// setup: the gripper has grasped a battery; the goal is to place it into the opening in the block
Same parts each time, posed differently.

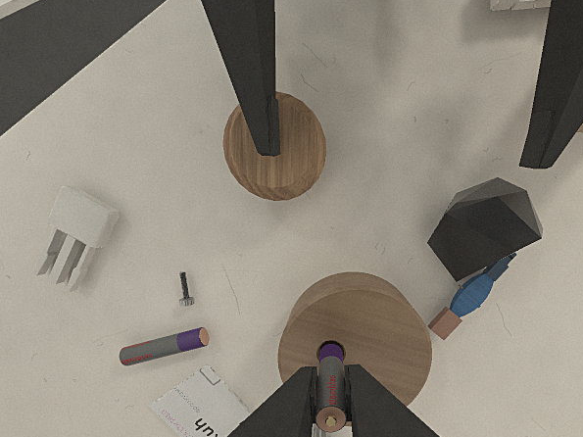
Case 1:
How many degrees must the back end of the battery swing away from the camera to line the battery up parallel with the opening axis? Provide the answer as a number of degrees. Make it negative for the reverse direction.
0
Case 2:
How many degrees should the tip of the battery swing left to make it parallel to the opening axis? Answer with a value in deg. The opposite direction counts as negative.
0
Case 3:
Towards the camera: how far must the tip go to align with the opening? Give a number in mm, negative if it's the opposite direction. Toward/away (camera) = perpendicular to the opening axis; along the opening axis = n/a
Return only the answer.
0.0

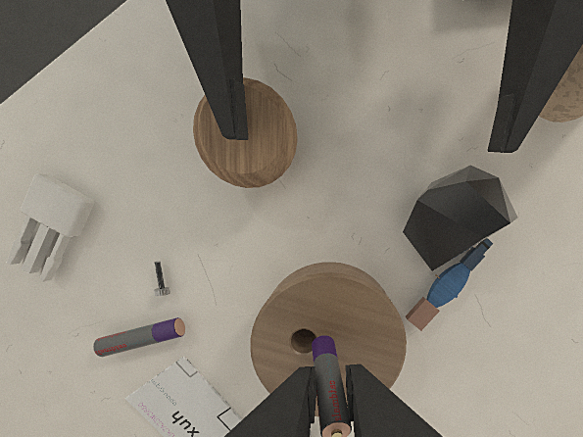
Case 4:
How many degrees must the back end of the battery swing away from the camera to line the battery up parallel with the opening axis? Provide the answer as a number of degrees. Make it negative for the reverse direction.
-14
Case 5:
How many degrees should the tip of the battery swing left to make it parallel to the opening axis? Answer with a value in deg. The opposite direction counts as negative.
-9

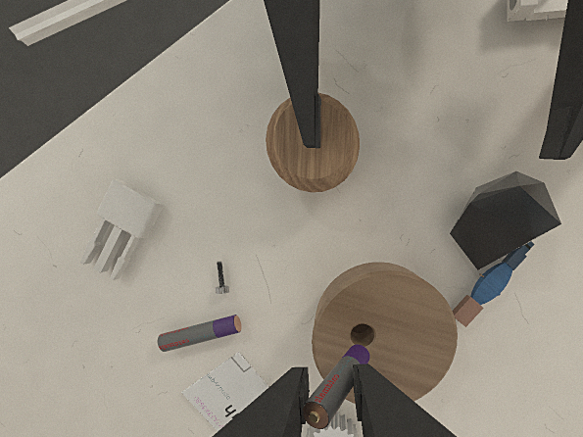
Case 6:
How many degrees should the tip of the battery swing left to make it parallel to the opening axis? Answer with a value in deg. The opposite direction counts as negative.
+24
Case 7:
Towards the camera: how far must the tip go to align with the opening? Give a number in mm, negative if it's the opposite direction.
+4.1

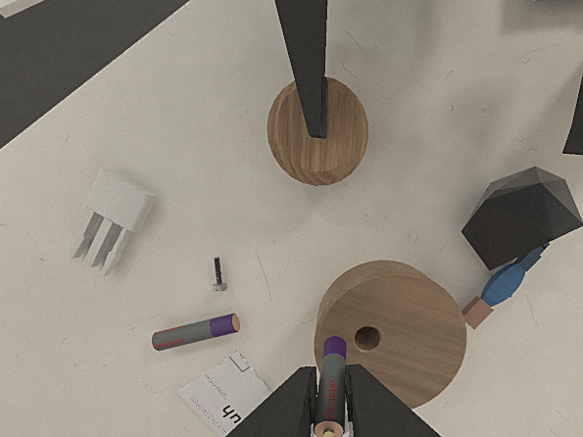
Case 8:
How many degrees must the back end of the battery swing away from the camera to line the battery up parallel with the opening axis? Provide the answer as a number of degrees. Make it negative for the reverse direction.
-12
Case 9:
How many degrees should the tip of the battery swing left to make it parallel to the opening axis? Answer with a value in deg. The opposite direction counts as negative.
+5

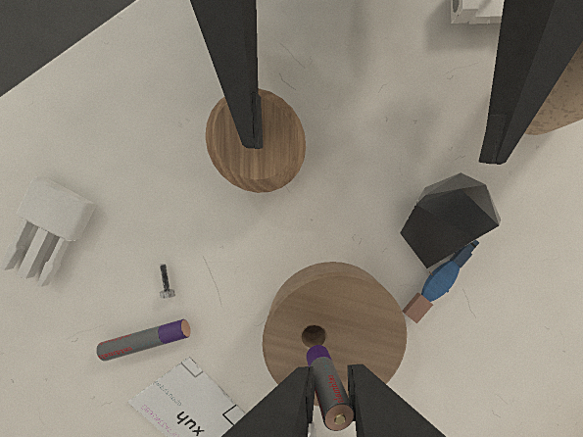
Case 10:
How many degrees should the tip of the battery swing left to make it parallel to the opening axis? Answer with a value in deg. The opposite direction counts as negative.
-7
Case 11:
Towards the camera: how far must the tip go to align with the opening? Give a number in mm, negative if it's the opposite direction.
+4.3

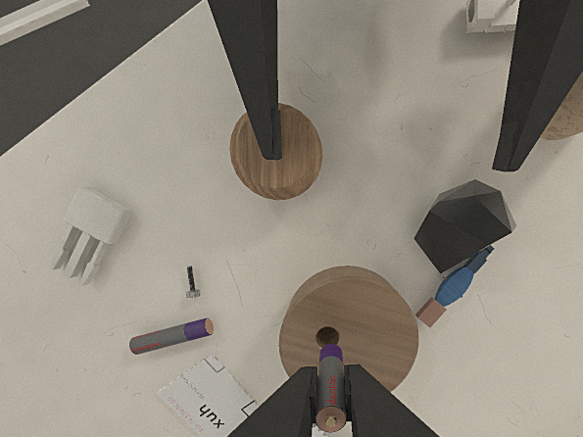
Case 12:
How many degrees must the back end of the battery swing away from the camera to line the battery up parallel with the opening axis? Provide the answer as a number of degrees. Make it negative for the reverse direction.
-1
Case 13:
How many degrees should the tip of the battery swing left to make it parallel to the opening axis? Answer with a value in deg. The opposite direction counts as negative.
+1
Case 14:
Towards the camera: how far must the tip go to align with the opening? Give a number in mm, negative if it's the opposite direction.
+1.0

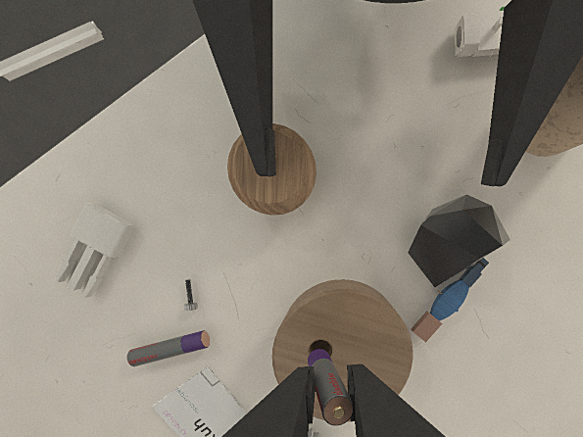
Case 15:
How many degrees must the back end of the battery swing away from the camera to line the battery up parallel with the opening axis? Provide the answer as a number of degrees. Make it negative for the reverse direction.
+4
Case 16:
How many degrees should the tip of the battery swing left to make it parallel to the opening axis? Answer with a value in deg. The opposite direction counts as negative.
-11
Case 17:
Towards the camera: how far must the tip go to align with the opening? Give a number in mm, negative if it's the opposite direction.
-2.2

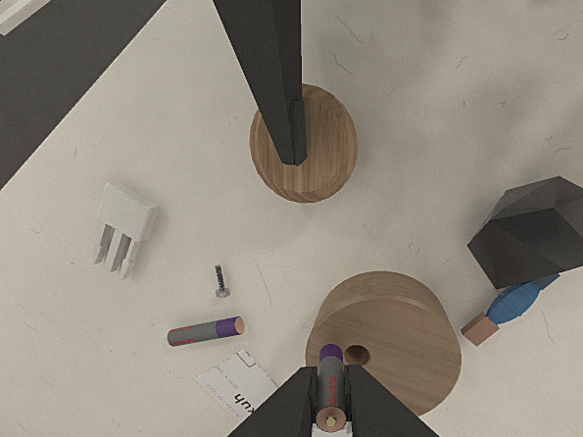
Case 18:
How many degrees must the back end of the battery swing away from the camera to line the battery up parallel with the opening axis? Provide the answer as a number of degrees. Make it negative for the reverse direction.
+9
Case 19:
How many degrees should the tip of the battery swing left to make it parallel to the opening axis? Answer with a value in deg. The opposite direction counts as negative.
-7
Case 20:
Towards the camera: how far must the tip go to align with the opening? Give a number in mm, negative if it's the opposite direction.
-0.6
